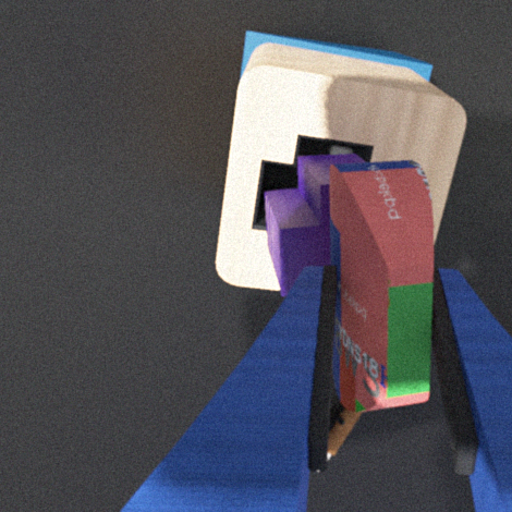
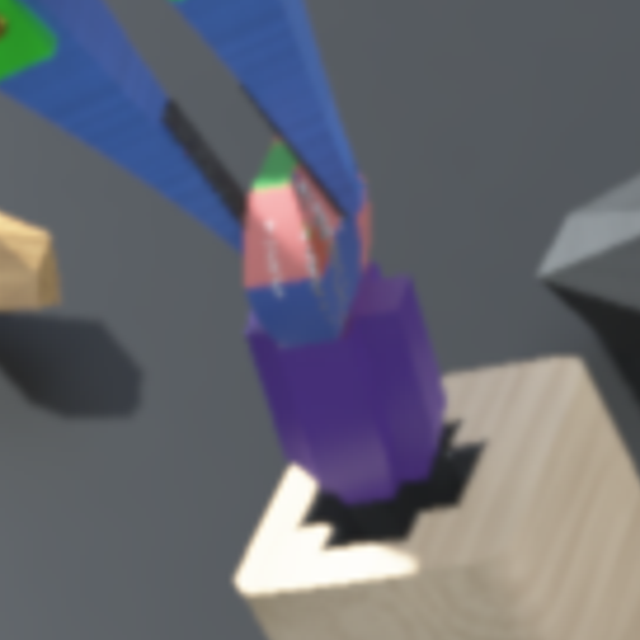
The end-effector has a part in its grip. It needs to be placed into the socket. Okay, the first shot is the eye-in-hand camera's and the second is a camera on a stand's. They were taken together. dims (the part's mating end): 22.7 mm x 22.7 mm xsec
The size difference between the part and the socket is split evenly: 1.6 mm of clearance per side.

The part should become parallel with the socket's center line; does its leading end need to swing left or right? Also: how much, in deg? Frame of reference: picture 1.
right, 8°

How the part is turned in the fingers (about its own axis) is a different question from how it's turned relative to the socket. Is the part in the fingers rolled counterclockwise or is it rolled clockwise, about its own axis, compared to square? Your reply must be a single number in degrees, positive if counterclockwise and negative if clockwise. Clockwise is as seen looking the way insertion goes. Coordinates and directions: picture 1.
1

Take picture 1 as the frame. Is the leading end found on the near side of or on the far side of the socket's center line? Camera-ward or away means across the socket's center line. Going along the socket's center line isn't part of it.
near side

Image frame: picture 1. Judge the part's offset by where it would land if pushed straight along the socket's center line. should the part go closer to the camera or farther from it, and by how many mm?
farther from the camera, 1.0 mm

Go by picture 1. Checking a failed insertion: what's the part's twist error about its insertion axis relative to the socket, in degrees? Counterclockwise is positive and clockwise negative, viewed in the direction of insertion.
10°

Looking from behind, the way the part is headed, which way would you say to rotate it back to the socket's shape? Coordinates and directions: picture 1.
Clockwise.

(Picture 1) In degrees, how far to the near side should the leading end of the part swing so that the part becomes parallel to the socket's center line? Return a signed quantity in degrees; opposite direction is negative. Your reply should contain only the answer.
5
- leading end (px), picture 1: (319, 204)
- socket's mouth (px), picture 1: (323, 204)
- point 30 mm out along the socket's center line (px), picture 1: (337, 279)
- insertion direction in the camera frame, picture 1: [-0.11, -0.34, 0.93]
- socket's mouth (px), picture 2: (390, 485)
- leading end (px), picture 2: (379, 471)
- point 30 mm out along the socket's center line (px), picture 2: (305, 323)
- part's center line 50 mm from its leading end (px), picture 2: (285, 168)
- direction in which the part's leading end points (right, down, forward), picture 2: [0.29, 0.87, 0.40]
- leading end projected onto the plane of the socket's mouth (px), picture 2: (386, 483)
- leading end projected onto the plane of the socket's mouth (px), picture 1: (319, 200)

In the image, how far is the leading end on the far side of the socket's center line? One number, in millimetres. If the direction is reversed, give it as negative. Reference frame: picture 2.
1.2

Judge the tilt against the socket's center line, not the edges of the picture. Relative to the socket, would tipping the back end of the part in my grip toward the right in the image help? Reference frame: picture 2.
No

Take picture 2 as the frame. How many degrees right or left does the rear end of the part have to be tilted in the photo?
9° left.
